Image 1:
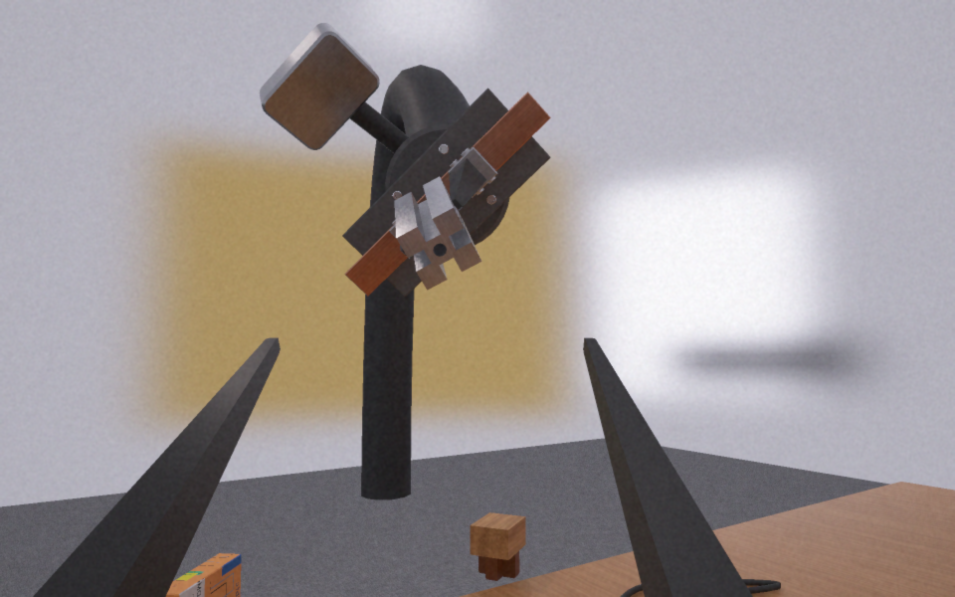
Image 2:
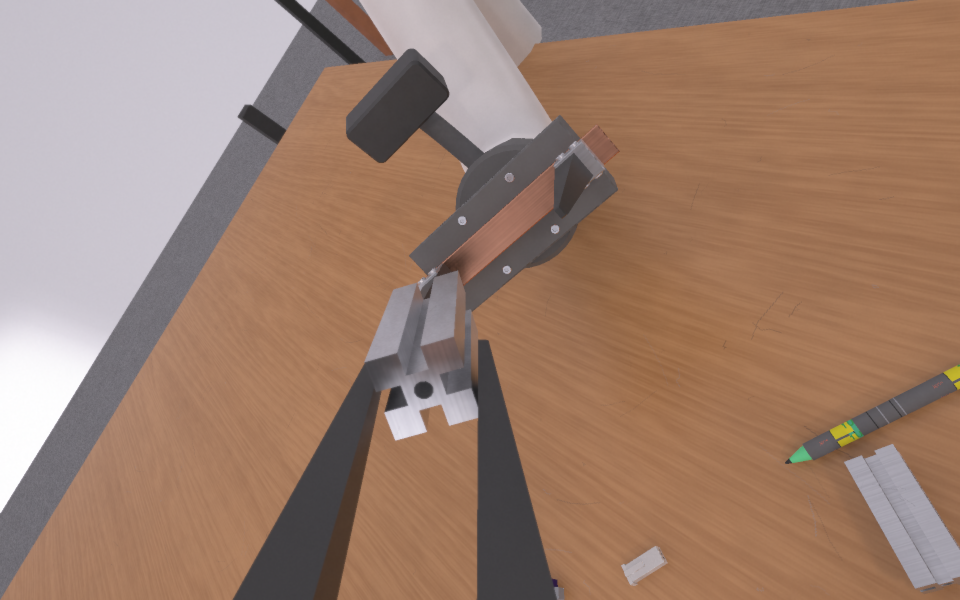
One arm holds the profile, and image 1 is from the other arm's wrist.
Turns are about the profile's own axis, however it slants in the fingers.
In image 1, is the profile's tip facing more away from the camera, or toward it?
toward

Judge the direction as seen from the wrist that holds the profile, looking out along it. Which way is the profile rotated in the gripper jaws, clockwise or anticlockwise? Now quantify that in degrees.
anticlockwise, 17 degrees

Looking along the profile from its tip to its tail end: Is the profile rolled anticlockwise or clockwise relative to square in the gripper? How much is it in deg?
clockwise, 17 degrees

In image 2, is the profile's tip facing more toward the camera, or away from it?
away

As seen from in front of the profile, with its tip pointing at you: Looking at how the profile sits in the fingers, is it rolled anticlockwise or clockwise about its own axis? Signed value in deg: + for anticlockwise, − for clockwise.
-17
